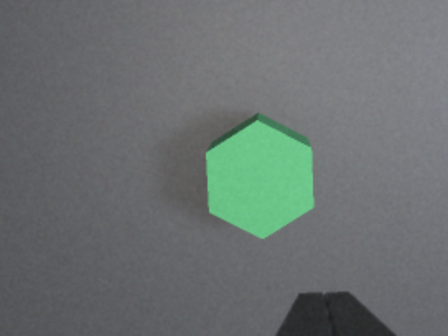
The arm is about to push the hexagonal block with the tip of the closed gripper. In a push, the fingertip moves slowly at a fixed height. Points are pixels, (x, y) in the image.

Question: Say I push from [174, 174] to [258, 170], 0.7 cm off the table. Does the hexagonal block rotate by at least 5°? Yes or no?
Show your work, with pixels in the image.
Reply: In the image, it goes mostly right.
The center of mass is at [260, 173].
The push's line passes through the center of mass.
Pushing right, through the center of mass, slides it with almost no turn.
Answer: No
